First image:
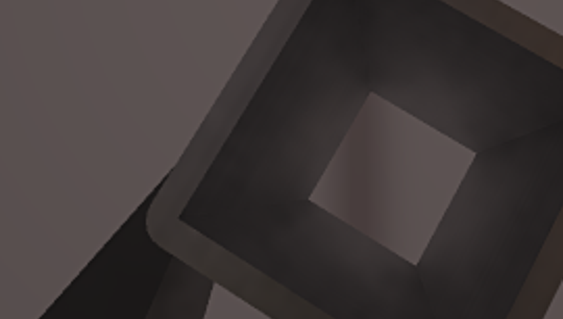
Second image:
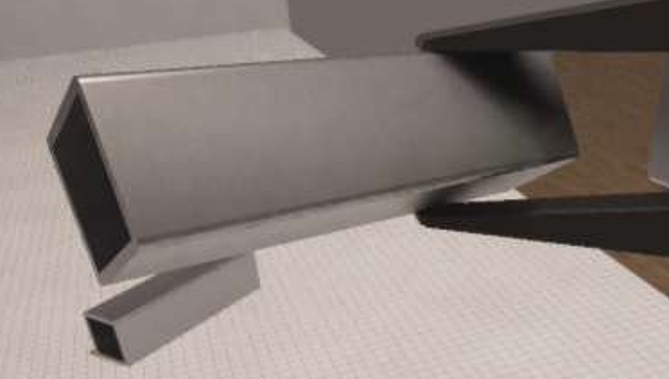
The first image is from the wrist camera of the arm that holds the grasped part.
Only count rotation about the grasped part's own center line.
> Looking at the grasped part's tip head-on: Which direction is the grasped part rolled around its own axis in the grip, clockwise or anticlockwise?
anticlockwise

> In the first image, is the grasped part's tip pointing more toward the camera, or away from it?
away
